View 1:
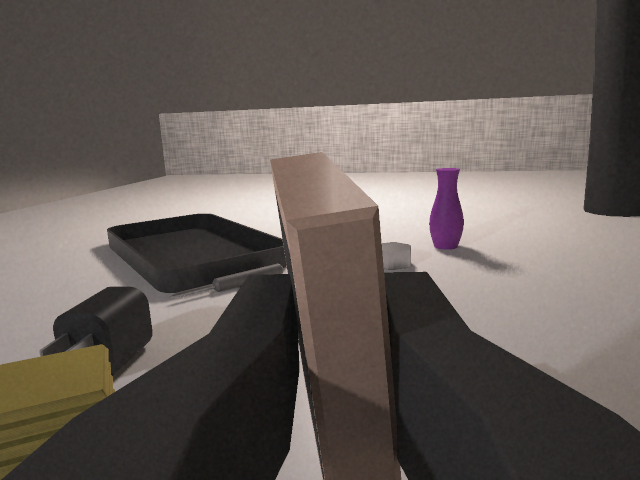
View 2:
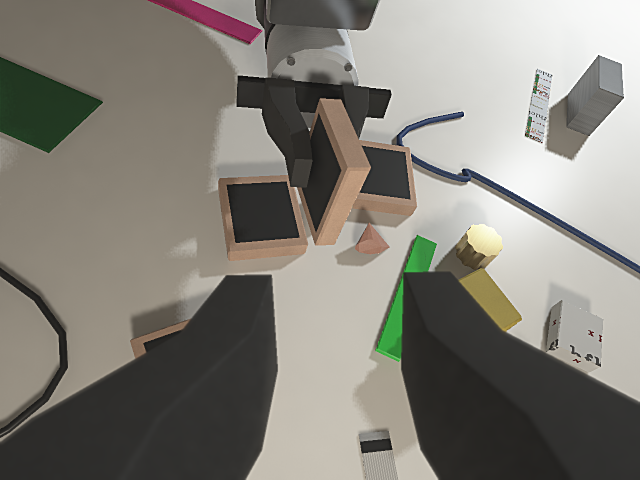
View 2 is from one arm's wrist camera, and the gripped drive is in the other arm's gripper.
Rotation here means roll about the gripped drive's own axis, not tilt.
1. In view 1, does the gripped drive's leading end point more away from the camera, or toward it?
Away

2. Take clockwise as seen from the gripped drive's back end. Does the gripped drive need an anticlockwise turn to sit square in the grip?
No

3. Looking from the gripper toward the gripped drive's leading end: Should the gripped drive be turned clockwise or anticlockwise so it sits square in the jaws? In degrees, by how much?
5 degrees clockwise
